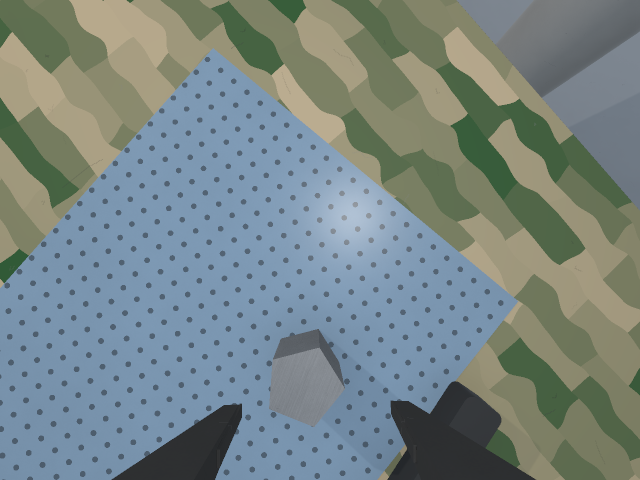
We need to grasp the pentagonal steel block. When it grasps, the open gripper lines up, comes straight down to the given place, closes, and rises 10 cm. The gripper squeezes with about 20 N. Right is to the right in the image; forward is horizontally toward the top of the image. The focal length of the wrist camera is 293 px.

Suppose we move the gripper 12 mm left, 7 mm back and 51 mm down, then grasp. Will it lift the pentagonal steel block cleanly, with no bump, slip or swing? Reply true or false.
true

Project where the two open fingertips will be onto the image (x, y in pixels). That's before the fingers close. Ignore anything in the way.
[242, 376] and [348, 374]

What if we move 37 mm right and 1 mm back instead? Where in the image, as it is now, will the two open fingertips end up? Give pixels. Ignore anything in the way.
[328, 411] and [475, 408]

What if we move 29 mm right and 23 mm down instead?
[311, 384] and [435, 382]

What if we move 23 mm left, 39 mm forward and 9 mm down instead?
[197, 312] and [334, 310]

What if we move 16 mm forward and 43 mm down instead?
[261, 341] and [371, 339]

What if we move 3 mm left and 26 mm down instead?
[249, 382] and [372, 380]

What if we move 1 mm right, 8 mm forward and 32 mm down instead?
[258, 362] and [376, 359]

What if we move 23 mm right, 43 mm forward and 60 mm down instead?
[302, 289] and [401, 287]
